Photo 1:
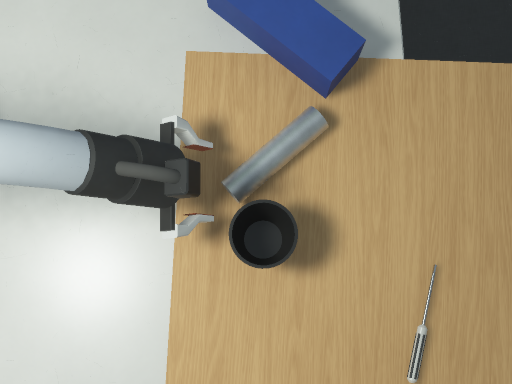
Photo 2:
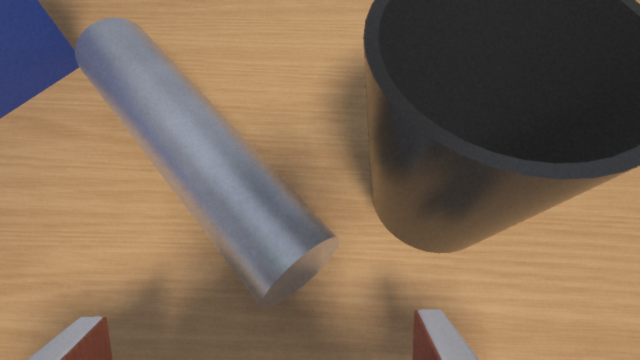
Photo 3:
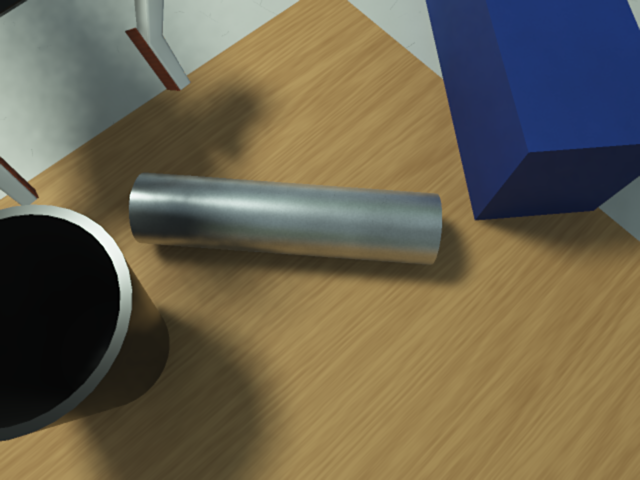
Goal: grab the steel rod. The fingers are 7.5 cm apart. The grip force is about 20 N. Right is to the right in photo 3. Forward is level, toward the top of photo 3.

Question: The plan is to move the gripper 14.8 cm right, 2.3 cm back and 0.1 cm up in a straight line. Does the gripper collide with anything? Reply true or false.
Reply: true
